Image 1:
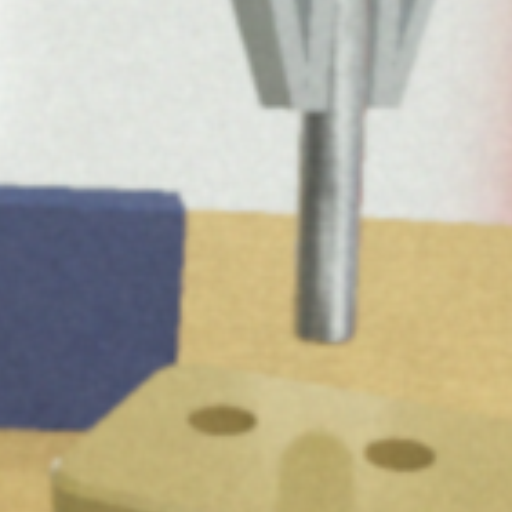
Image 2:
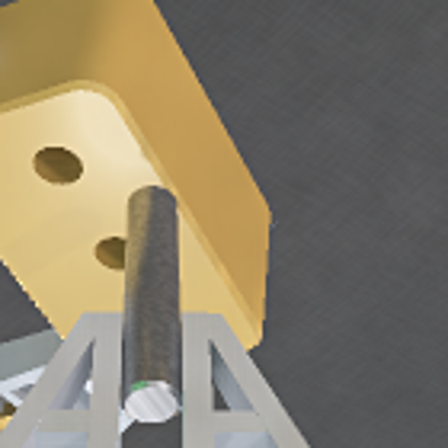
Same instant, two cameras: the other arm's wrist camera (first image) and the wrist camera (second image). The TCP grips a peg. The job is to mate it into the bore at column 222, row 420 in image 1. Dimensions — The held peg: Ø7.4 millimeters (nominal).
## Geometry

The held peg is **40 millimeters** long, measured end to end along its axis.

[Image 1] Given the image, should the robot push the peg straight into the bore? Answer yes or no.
No. Tilt the peg's tail end 10° toward the camera, pivoting on its tip. Move the peg 11.0 mm left and 10.2 mm toward the camera. Then slide it straight in.
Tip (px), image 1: [323, 338]
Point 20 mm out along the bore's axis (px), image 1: [226, 245]
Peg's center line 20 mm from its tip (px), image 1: [330, 163]
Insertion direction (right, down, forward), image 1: [-0.04, 0.92, 0.39]
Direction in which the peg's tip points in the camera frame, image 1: [-0.03, 0.97, 0.23]
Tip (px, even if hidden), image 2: [152, 203]
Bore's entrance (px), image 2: [57, 166]
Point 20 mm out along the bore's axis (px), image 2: [32, 263]
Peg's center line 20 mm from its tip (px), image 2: [152, 295]
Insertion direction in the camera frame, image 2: [0.15, -0.62, 0.77]
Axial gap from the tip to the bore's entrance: 5.9 mm
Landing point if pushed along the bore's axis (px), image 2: [157, 176]
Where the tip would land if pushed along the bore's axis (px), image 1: [321, 385]
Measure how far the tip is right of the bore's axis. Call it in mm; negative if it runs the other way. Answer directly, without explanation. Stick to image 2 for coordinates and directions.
+14.8
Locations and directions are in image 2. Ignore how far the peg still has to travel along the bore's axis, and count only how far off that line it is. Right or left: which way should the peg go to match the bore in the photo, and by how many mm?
Left, 14.8 mm
